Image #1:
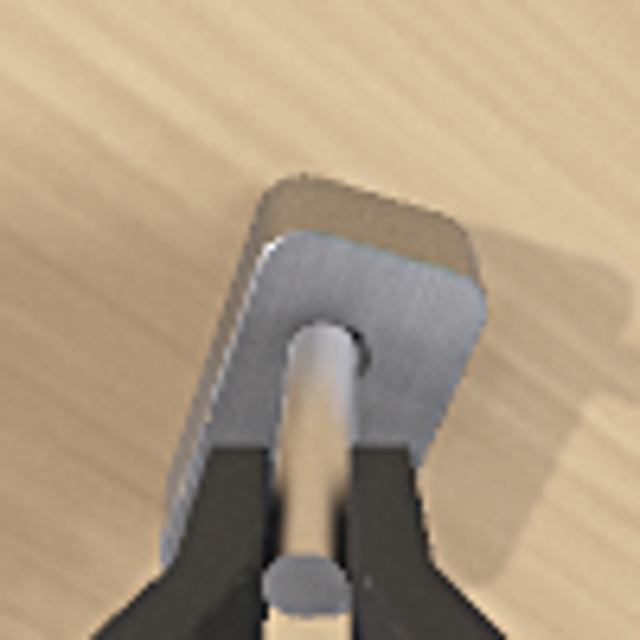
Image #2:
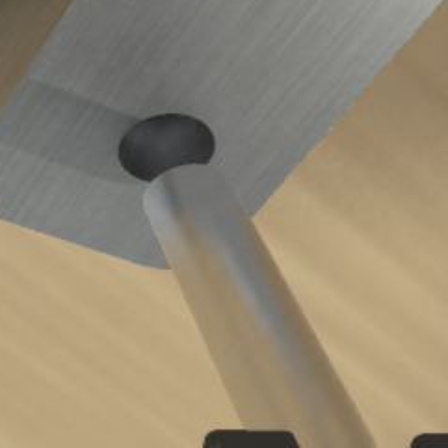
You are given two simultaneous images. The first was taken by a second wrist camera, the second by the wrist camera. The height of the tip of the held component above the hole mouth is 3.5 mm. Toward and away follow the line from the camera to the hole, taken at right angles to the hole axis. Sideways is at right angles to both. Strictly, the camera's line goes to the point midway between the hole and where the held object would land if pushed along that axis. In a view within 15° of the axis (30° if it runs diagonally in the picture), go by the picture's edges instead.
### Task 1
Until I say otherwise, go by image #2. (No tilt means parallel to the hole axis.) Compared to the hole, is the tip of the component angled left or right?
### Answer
Left.
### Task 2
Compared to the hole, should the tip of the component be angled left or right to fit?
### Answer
Right.
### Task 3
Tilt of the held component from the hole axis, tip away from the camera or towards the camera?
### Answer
towards
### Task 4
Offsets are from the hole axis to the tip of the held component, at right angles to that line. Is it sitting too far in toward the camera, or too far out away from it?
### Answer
Too far out away from it
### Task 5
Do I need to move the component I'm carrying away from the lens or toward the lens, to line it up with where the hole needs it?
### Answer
I need to move it toward the lens.
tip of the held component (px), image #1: [322, 354]
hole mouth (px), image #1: [334, 357]
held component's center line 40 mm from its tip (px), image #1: [306, 560]
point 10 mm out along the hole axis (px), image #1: [337, 401]
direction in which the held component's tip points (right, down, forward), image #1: [0.01, -0.58, 0.82]
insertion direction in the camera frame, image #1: [-0.07, -0.58, 0.81]
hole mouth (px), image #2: [166, 148]
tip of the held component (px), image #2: [187, 195]
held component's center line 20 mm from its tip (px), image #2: [281, 384]
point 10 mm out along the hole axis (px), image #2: [197, 227]
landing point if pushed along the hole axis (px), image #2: [176, 169]
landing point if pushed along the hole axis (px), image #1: [321, 339]
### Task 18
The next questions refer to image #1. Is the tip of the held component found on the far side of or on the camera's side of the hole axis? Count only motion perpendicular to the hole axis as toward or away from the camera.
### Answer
camera's side
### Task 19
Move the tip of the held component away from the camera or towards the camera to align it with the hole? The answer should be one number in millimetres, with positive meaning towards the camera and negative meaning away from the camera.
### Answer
-2.6
